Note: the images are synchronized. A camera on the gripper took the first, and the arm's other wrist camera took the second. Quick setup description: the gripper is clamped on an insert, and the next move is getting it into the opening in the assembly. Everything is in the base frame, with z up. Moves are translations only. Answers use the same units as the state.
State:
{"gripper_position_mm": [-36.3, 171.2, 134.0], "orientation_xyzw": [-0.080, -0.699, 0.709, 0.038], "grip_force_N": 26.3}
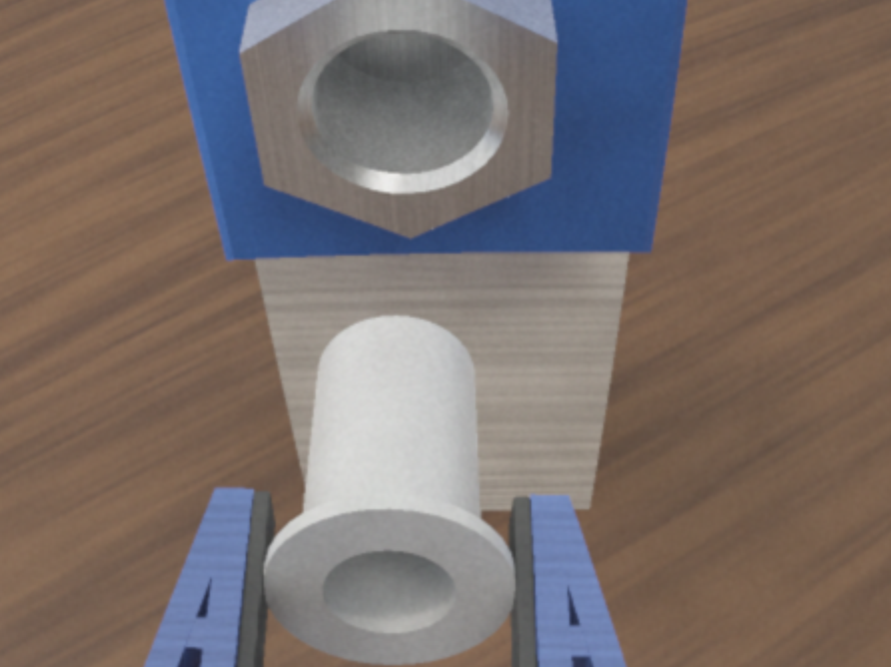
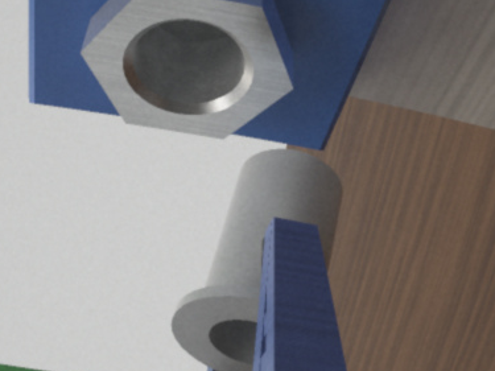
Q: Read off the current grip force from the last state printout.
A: 26.3 N
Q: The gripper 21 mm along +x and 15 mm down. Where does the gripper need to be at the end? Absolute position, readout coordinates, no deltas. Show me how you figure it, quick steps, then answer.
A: Now at [-36.3, 171.2, 134.0]
Move by [21.0, 0.0, -15.0]
x: -36.3 + 21.0 = -15.3
y: 171.2 + 0.0 = 171.2
z: 134.0 - 15.0 = 119.0
Answer: [-15.3, 171.2, 119.0]
